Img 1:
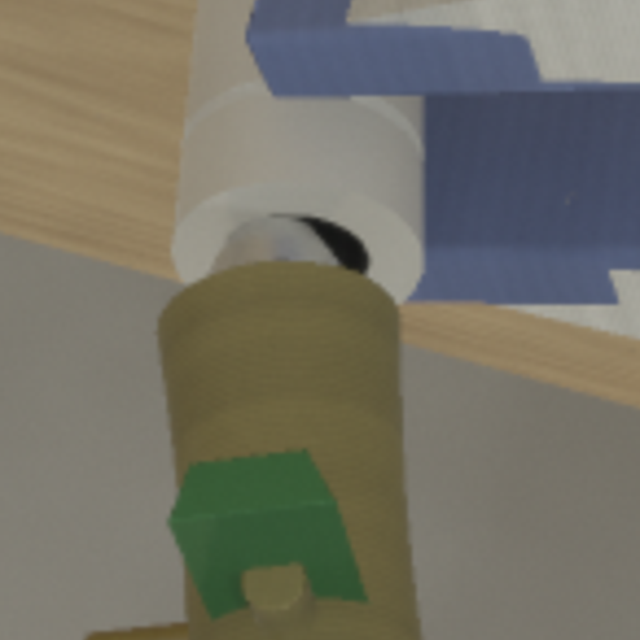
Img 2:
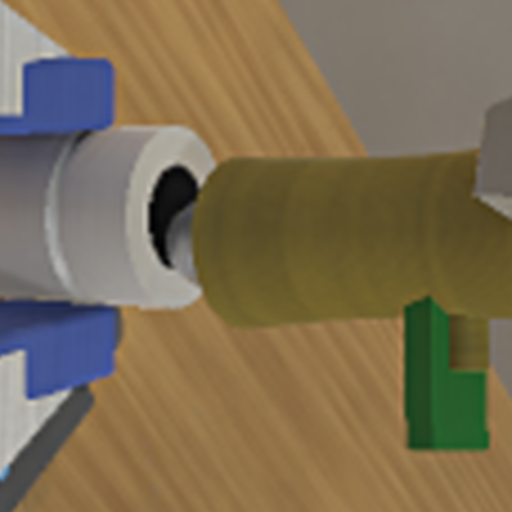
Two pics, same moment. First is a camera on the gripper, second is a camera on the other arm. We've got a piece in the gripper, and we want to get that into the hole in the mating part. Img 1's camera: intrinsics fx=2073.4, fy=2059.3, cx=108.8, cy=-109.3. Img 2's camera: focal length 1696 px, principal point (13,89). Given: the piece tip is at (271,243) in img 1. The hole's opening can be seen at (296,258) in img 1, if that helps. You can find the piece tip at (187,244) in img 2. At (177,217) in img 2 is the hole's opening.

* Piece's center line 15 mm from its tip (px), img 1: (288,451)
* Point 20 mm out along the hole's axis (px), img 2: (379,222)

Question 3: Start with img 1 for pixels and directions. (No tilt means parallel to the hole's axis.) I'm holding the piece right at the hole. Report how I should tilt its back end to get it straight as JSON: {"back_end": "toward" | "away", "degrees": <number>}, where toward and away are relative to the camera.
{"back_end": "toward", "degrees": 2}

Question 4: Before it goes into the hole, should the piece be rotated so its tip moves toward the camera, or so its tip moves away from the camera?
It should be rotated so its tip moves away from the camera.

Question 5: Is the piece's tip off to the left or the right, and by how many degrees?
The left, 7°
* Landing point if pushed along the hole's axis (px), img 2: (183,244)

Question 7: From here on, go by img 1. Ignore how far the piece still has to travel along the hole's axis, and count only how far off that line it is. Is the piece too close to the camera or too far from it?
Too close

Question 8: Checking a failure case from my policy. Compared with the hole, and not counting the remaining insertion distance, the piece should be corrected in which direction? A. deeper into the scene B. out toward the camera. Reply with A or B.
A

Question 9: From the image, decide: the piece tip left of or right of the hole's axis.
Left

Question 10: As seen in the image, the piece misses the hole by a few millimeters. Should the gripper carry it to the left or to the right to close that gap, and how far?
To the right, 1.7 mm
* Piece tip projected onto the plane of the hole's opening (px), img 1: (271,237)
